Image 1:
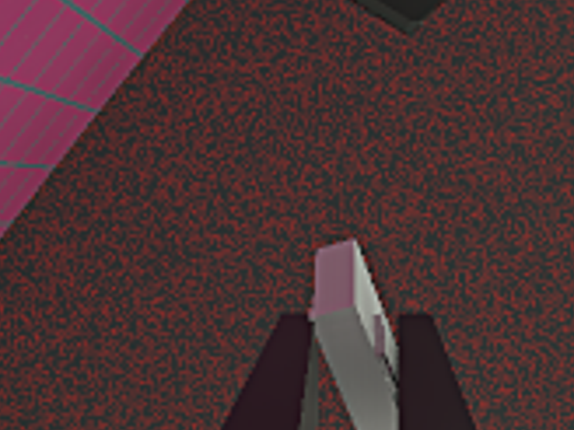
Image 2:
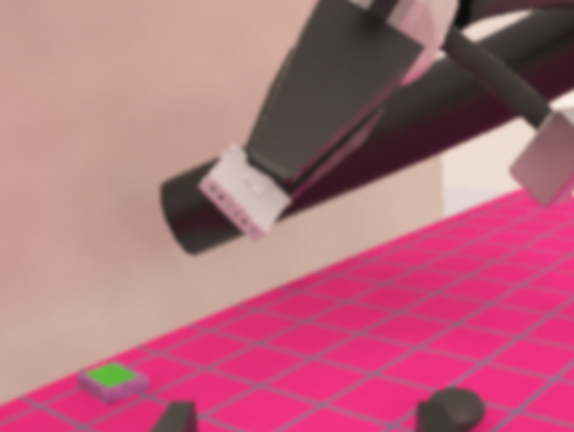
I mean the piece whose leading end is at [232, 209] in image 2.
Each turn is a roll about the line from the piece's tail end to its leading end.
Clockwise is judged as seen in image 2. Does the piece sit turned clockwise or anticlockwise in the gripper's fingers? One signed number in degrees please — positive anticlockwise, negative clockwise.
-17.6
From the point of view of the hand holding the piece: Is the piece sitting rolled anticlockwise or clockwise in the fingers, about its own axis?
Anticlockwise
